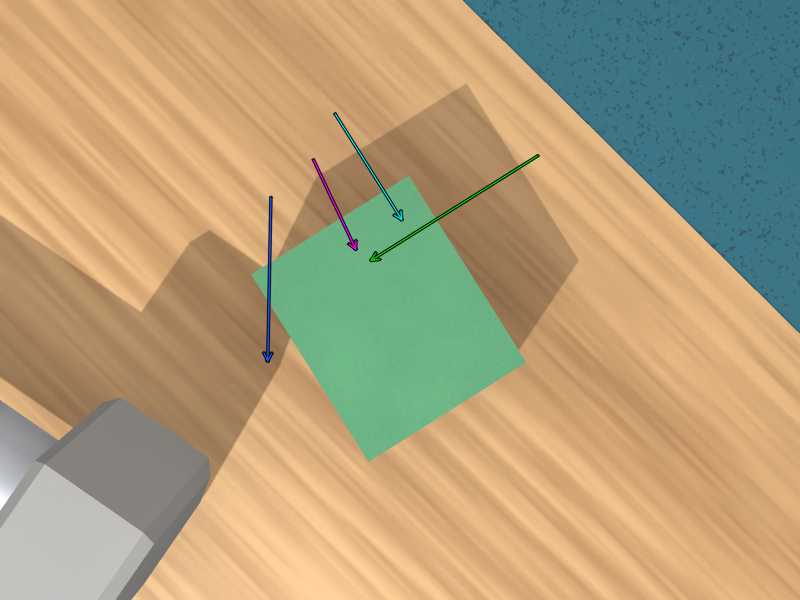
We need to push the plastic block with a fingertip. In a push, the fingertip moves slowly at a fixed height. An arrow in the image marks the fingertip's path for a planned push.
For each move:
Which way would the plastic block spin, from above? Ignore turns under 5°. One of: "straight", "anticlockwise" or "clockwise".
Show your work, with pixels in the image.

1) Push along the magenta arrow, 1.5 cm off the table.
Center of mass: [389, 318]
Path: [313, 159] to [355, 249]
The line of the push goes through the center of mass.
That leaves almost no lever to turn it.
Answer: straight
